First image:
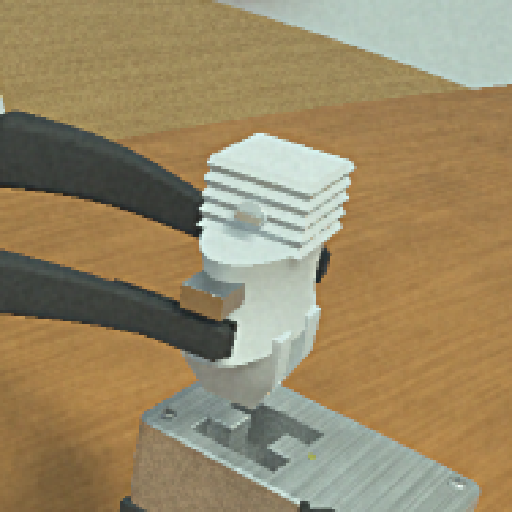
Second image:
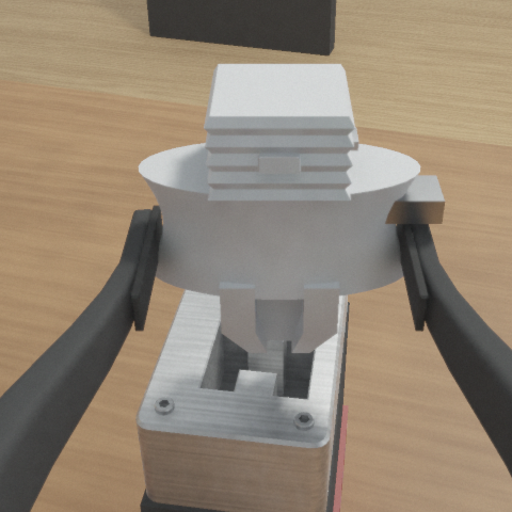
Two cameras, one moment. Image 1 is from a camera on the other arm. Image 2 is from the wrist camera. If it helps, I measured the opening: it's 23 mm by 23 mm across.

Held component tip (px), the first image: [240, 389]
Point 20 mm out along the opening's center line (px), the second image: [260, 284]
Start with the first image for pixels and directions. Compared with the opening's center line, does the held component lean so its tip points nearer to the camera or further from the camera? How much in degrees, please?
0°
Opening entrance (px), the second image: [261, 354]
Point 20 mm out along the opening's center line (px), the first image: [274, 356]
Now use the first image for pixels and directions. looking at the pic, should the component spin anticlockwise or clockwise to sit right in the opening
clockwise
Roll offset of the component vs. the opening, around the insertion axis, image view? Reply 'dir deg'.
ccw 8
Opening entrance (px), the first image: [258, 430]
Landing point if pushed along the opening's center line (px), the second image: [279, 370]
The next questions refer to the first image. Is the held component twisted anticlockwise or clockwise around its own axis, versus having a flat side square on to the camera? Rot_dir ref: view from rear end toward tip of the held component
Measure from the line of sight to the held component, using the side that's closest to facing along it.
Clockwise
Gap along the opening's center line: 11.1 mm
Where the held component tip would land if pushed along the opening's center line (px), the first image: [232, 429]
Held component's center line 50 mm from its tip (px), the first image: [279, 183]
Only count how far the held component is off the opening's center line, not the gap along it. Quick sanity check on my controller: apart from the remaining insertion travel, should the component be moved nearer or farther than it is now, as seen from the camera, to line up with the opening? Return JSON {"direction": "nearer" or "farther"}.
{"direction": "farther"}
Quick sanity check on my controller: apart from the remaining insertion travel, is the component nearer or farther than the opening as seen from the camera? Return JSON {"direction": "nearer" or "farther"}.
{"direction": "nearer"}
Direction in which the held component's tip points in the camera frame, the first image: [-0.11, 0.79, 0.60]
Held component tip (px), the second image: [279, 332]
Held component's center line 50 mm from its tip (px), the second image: [279, 118]
